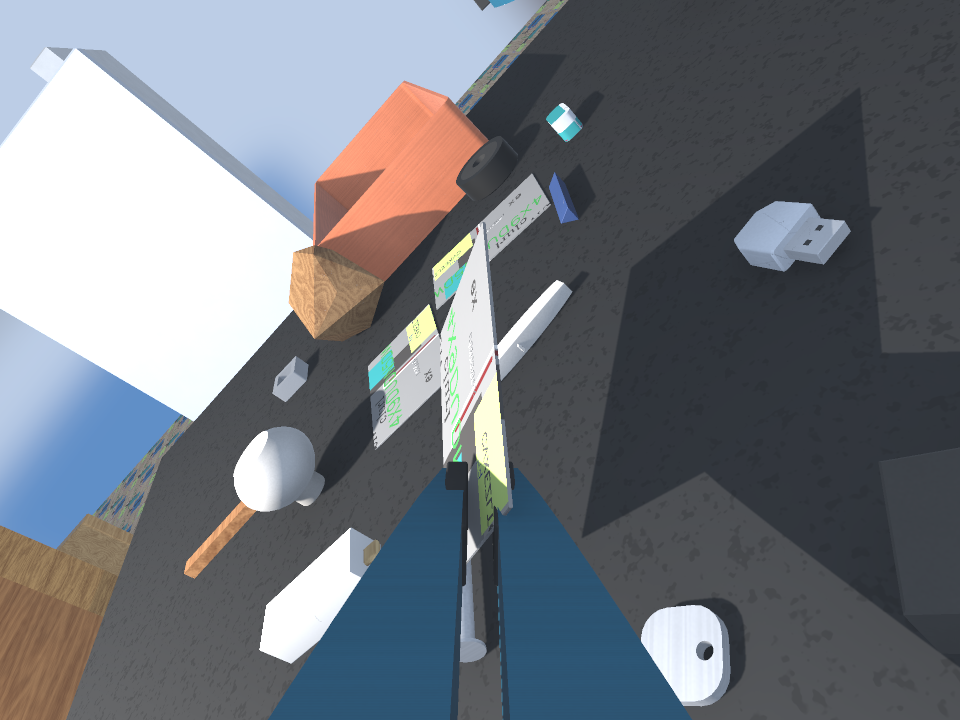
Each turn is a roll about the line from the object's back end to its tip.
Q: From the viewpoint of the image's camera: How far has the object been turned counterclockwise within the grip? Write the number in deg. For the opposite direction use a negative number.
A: -16
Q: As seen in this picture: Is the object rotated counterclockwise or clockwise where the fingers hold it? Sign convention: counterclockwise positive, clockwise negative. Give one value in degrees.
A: -16
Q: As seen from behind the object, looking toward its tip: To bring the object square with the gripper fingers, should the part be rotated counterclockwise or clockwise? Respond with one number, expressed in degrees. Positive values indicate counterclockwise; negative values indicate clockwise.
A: 16
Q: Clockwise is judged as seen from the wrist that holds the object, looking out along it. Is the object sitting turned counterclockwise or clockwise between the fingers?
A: Clockwise
